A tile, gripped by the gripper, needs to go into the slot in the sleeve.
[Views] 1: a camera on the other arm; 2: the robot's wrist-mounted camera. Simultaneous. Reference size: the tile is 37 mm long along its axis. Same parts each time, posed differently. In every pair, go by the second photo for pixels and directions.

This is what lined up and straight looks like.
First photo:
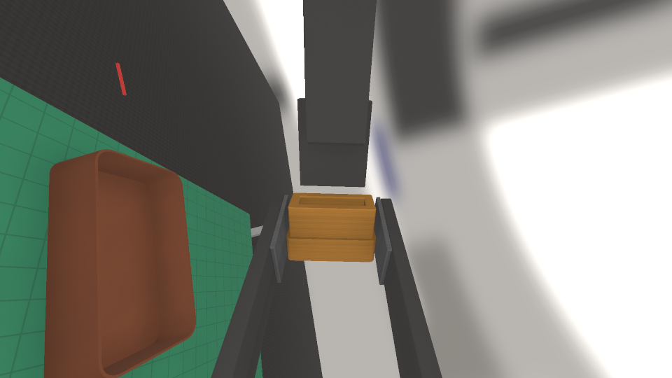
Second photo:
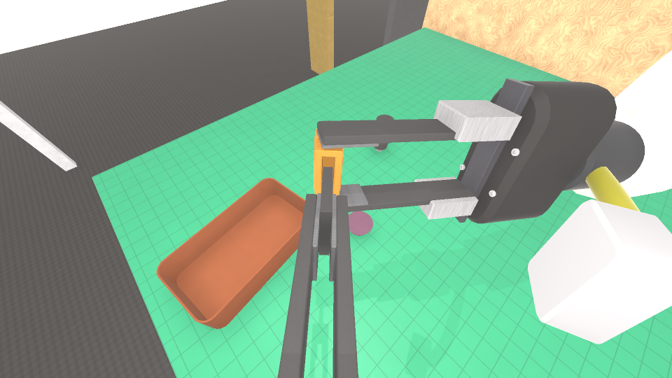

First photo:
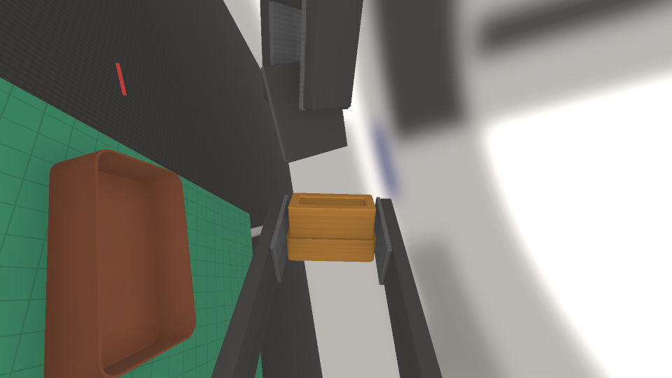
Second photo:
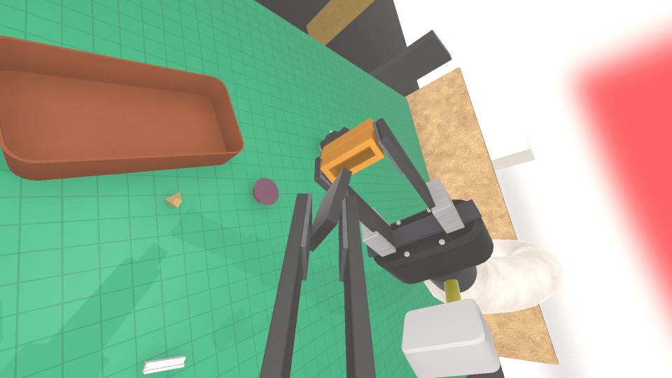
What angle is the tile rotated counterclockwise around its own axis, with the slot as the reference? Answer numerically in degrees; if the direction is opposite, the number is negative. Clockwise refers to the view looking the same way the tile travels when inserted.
27.5

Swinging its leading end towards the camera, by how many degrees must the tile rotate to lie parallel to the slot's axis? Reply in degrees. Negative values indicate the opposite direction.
-6.2

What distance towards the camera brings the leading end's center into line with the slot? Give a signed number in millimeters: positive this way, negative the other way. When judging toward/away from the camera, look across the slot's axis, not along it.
2.5
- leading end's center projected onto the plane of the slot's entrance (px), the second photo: x=338, y=165

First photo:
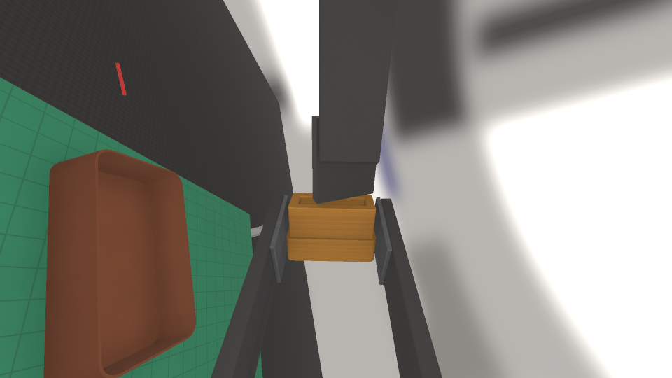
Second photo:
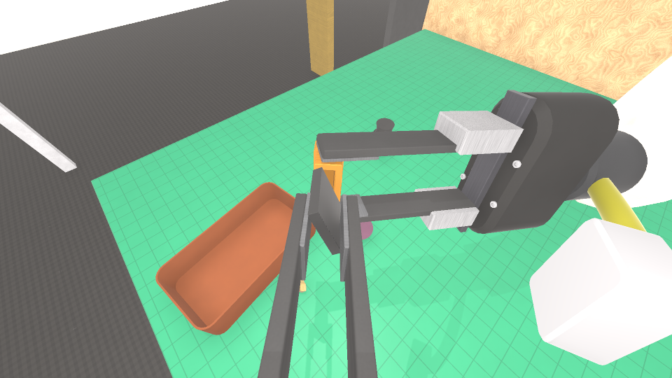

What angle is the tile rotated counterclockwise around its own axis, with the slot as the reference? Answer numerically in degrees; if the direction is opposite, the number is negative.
24.9

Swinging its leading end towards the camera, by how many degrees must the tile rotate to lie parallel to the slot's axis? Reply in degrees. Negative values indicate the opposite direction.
0.0

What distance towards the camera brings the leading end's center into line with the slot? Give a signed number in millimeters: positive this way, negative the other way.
-5.5
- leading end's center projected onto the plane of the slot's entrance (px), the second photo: x=327, y=185
